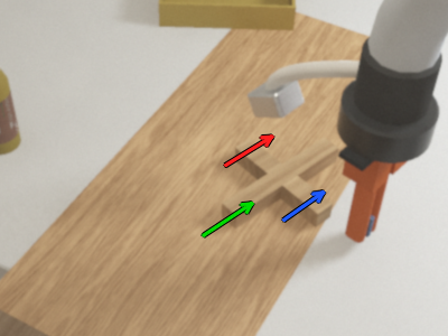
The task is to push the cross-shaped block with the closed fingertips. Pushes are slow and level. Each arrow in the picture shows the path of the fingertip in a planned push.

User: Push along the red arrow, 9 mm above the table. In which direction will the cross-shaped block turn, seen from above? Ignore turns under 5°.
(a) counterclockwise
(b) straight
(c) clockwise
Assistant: c

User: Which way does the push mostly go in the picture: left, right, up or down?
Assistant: right

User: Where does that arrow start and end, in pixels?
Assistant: From [225, 165] to [271, 136]
